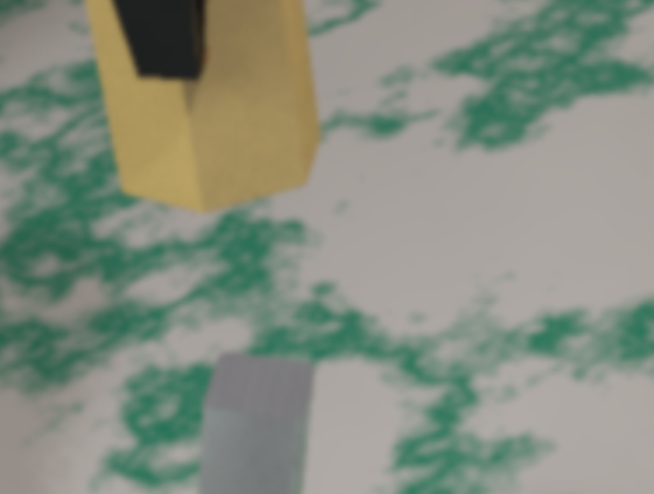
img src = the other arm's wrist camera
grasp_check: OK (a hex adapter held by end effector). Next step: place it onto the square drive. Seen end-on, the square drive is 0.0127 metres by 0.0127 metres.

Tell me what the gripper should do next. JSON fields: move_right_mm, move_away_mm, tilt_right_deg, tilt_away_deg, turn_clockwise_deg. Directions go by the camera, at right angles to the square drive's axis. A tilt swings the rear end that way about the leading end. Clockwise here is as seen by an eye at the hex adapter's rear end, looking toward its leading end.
{"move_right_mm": 6.4, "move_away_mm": -4.2, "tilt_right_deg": 11, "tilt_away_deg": -4, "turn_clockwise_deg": 0}
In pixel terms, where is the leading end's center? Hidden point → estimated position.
(224, 166)
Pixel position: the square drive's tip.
(260, 385)
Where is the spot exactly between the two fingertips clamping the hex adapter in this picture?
(200, 17)
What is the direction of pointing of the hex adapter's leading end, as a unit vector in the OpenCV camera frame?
[0.07, 0.87, 0.48]
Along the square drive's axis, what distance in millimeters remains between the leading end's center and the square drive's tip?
29.2 mm
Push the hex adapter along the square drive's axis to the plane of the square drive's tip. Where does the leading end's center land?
(211, 362)
